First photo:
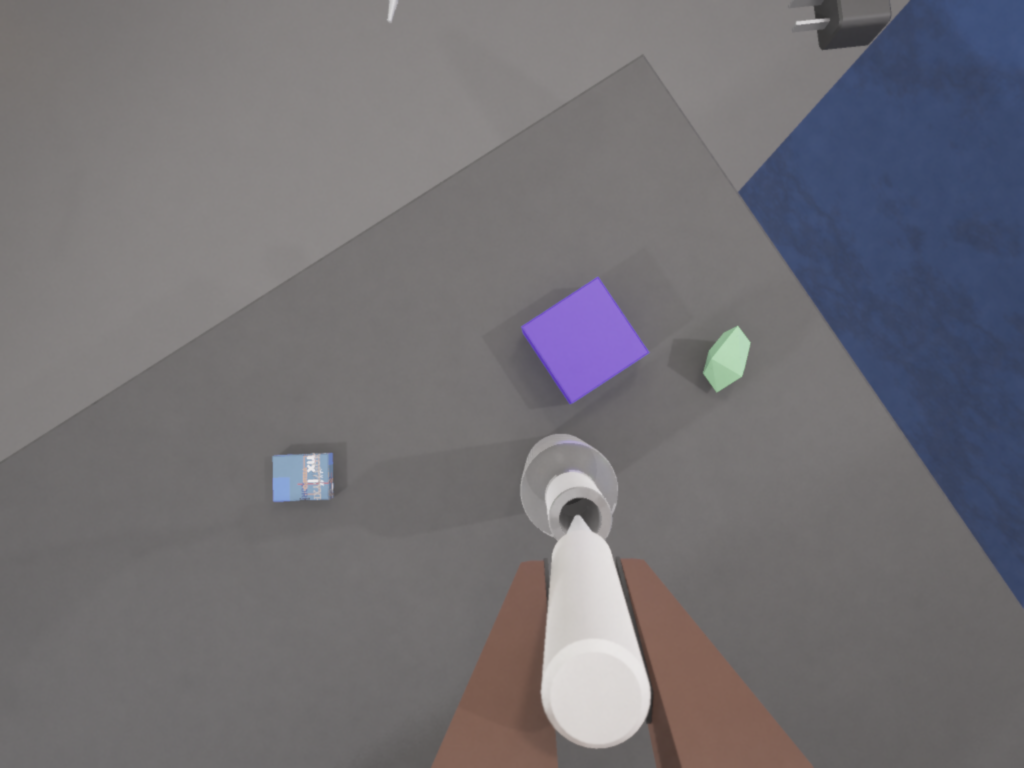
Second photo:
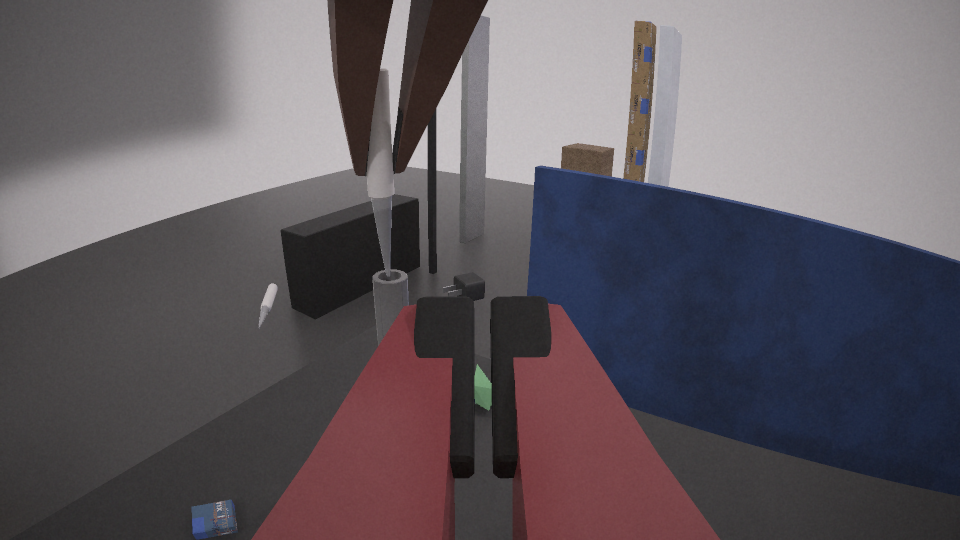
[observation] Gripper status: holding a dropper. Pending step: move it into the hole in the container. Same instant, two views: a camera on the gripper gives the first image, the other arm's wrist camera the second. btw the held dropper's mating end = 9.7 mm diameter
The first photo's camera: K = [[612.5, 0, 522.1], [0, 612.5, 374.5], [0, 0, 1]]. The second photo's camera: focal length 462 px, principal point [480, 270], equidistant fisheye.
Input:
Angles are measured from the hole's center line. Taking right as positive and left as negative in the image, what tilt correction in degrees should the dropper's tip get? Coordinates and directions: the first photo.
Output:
-2°
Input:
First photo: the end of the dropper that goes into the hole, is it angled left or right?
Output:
right
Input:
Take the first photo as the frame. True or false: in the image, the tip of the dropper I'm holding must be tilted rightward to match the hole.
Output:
False
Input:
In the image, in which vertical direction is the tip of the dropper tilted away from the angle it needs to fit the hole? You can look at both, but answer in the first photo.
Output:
Up
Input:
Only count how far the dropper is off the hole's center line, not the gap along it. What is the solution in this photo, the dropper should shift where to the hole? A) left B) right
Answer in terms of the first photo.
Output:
B
